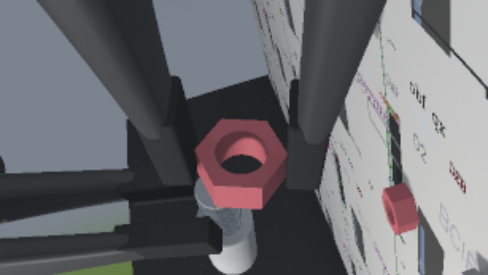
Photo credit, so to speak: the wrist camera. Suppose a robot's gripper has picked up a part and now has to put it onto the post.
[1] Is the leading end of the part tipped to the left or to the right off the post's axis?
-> Left
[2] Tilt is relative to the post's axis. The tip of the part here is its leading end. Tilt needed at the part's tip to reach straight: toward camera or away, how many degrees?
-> Away, 8.4°
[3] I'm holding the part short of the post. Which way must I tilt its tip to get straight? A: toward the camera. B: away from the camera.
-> B
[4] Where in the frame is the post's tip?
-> [215, 188]
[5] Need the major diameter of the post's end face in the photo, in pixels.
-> 40
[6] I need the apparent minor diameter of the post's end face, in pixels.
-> 37
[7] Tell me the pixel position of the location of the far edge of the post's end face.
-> [212, 170]
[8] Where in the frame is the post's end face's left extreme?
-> [195, 193]
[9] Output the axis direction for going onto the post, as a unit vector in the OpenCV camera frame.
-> [-0.04, 0.29, 0.96]
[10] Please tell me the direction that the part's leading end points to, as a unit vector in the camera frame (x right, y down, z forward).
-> [-0.08, 0.44, 0.89]
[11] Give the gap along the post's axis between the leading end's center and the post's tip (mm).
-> 12.8
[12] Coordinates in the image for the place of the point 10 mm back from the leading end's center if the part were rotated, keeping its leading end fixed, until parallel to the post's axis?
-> [239, 162]
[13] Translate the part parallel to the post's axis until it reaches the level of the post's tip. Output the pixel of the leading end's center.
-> [243, 189]
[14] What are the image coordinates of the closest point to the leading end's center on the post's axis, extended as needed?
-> [211, 174]
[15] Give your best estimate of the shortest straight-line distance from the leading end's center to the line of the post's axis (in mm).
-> 10.1
